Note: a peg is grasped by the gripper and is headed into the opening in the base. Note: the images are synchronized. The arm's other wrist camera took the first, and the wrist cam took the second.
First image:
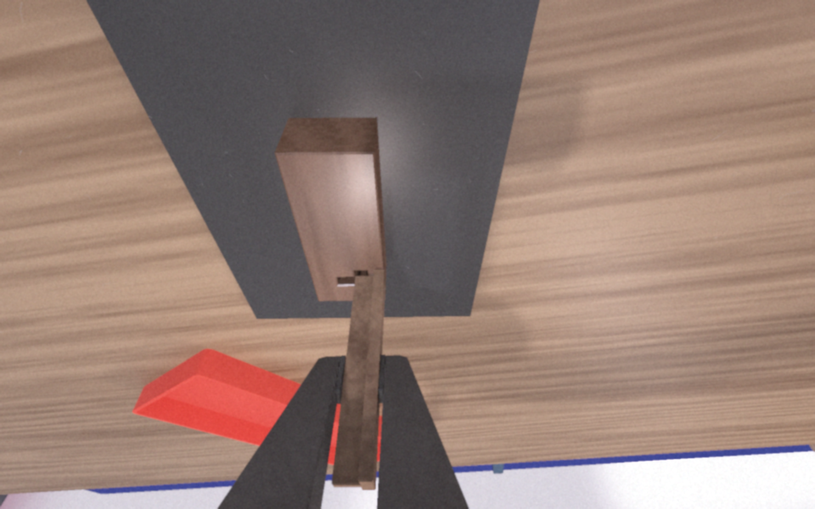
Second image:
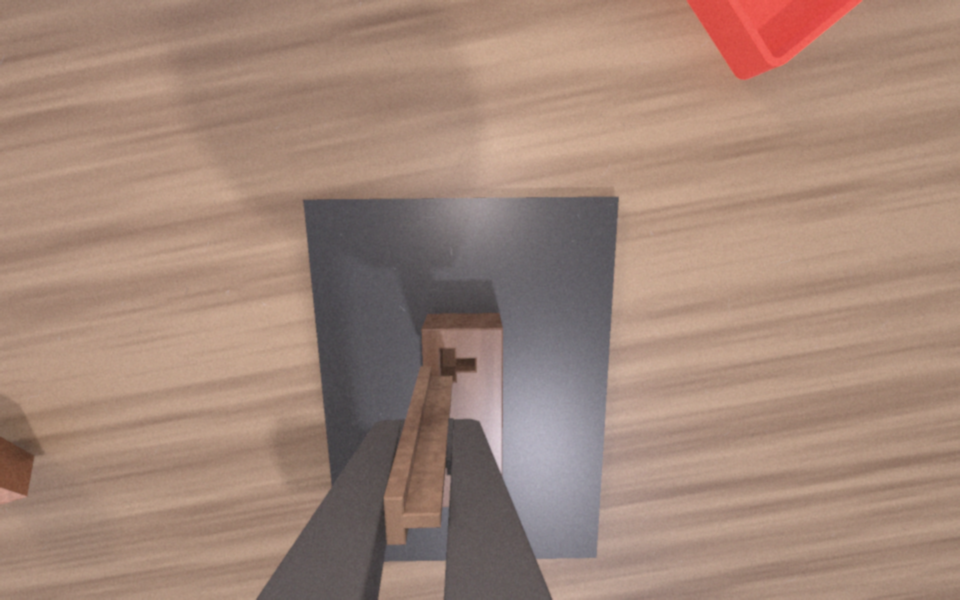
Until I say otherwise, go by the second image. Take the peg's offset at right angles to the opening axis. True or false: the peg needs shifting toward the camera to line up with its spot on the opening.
True

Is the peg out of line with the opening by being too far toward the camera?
No

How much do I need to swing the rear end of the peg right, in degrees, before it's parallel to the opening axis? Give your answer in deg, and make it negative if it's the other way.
-1

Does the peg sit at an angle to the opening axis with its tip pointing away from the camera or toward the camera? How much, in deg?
0 degrees

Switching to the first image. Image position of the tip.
(370, 278)

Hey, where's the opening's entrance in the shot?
(352, 281)

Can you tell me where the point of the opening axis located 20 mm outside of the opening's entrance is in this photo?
(348, 322)

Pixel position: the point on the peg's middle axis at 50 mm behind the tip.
(360, 401)

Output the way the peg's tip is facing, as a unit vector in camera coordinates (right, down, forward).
[0.00, -0.74, 0.68]

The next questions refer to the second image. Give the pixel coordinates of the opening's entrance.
(457, 365)

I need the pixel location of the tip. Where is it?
(436, 380)

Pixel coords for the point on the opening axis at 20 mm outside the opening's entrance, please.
(455, 388)

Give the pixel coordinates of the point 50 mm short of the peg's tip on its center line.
(423, 458)

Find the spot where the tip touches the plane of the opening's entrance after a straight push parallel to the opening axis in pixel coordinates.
(437, 378)

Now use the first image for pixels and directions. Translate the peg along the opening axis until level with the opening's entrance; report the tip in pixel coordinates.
(370, 273)
